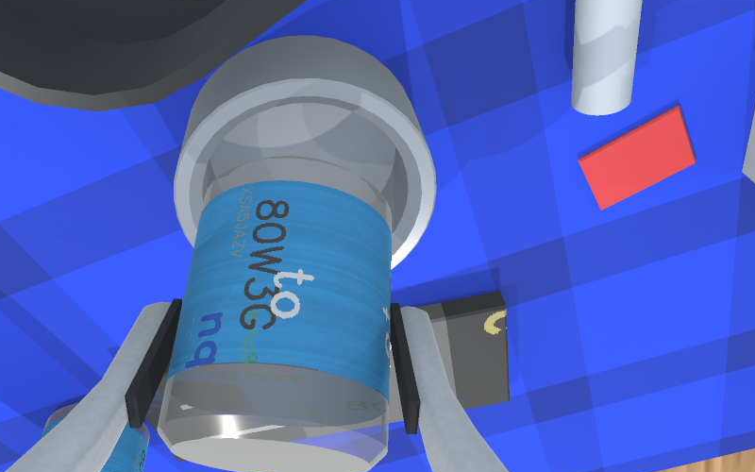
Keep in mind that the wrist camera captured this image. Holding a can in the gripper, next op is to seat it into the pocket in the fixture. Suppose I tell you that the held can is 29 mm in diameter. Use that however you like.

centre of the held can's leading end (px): [298, 206]
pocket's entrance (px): [306, 205]
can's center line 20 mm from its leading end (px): [286, 324]
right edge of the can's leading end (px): [378, 211]
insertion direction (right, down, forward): [-0.05, -0.64, 0.76]
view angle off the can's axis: 56 deg
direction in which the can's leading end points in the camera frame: [0.07, -0.87, 0.48]
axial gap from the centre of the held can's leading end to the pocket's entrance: 8.1 mm
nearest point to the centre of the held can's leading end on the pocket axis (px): [308, 233]
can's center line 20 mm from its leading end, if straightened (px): [302, 294]
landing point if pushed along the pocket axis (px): [297, 179]
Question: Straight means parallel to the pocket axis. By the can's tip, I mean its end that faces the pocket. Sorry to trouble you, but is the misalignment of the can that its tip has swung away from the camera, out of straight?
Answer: No
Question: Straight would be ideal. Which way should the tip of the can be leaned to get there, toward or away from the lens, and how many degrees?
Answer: Away from the lens, 21°
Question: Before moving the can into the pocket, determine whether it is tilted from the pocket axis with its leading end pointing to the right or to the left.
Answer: right
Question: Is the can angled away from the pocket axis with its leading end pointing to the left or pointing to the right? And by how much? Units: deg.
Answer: 8 deg right
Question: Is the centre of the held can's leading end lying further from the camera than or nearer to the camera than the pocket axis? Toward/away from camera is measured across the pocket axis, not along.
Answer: nearer
